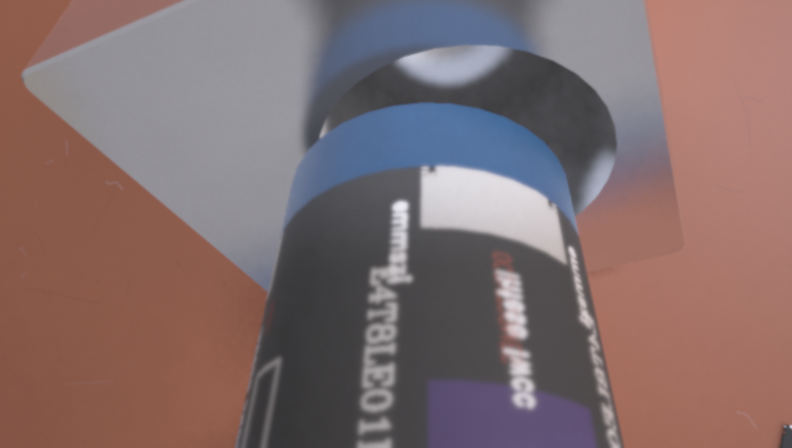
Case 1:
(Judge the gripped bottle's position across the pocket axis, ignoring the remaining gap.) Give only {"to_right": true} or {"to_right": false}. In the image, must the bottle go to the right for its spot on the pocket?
{"to_right": true}
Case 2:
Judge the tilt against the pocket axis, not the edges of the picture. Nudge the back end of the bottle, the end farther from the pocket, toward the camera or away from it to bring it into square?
Away from it
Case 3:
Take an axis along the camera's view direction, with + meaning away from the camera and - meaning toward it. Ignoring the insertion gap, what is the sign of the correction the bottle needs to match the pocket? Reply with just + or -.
-
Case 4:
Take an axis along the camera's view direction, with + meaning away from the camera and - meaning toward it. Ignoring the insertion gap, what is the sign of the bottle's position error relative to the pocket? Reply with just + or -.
+
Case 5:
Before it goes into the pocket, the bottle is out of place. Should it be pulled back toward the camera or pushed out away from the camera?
Pulled back
